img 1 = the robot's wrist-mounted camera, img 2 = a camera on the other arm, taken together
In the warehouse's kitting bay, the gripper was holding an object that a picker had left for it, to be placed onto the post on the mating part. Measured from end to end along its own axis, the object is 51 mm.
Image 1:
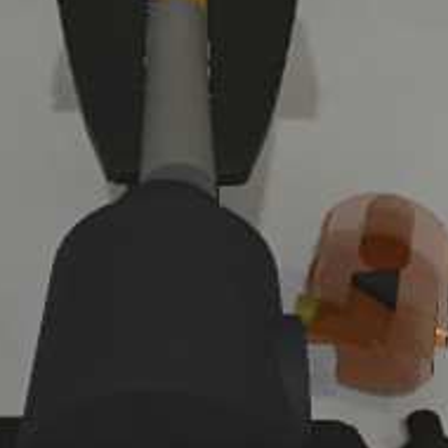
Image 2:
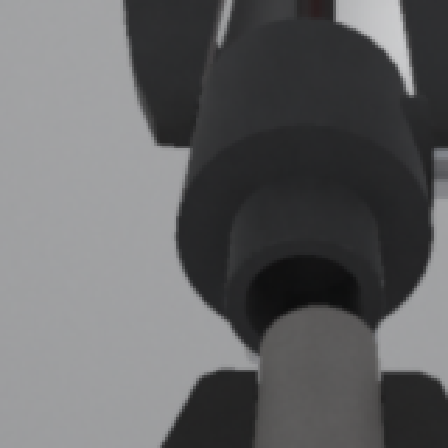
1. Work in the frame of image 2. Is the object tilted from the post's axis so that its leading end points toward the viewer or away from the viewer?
Toward
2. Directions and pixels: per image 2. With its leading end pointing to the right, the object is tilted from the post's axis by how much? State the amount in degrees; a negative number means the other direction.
0.9
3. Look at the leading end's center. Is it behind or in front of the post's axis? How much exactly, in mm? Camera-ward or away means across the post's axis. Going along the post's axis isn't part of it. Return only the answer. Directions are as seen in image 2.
0.1 mm behind
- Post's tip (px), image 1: (177, 193)
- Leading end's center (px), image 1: (166, 225)
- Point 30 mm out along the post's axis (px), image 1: (178, 320)
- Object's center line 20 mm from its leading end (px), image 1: (163, 309)
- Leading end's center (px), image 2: (304, 304)
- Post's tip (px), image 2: (319, 353)
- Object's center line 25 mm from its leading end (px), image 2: (304, 196)
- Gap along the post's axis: 8.6 mm
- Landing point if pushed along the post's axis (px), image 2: (303, 353)
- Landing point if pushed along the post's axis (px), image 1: (167, 193)
